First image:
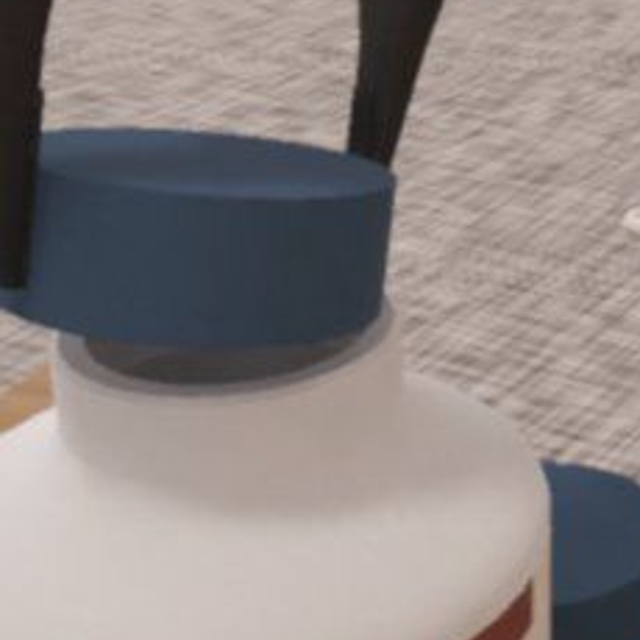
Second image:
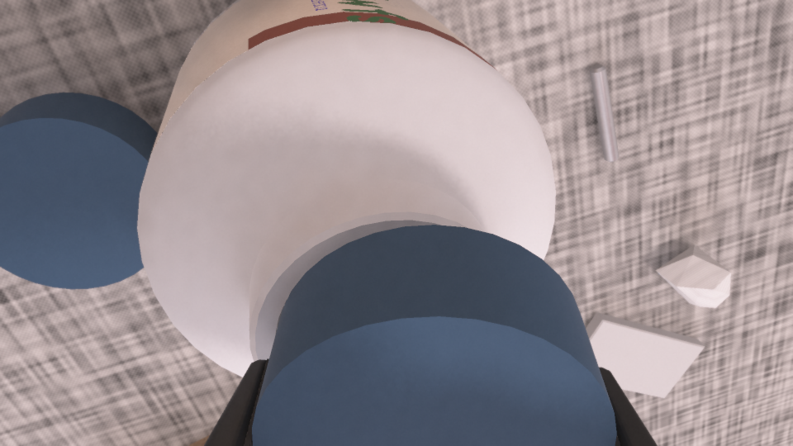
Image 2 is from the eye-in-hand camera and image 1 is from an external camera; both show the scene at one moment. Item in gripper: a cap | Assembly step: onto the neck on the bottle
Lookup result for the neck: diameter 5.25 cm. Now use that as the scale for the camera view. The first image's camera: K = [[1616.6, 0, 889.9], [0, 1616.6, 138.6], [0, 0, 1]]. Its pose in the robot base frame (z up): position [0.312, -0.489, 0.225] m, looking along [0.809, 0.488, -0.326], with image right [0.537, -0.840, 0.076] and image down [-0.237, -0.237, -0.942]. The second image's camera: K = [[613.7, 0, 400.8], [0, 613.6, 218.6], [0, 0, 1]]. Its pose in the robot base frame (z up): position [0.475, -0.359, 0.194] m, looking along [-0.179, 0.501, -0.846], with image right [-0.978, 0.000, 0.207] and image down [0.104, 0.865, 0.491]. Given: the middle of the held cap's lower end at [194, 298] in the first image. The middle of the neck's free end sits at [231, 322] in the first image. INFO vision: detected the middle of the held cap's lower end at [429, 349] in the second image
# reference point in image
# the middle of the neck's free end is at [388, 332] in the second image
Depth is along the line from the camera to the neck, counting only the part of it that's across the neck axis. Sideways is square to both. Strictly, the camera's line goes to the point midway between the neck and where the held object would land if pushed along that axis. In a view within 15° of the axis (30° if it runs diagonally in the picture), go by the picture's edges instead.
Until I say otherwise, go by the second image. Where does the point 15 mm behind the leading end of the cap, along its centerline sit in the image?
[431, 414]
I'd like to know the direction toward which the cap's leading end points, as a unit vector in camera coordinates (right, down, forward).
[0.02, -0.55, 0.84]
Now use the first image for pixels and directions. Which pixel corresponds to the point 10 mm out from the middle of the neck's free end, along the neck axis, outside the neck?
[228, 265]
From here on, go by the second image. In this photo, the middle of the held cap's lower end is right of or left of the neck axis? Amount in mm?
6.4 mm right
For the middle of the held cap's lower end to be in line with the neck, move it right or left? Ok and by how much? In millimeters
6.4 mm left
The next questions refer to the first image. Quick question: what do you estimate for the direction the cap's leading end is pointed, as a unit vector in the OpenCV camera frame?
[-0.15, 0.98, 0.11]
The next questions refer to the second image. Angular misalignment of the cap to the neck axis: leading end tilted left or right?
right
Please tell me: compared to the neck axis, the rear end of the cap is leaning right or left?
left
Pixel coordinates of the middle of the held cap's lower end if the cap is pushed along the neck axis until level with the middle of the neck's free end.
[421, 327]
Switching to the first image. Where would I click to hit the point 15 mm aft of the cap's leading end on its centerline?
[203, 204]
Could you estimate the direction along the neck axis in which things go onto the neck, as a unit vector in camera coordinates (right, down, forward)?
[-0.08, 0.94, 0.33]
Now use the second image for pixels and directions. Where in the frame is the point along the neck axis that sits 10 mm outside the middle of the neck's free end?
[398, 368]
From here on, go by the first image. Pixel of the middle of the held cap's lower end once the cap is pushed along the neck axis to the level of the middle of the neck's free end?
[196, 336]
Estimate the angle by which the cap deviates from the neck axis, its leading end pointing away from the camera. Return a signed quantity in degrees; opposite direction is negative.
-10
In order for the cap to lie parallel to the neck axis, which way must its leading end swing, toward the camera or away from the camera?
away
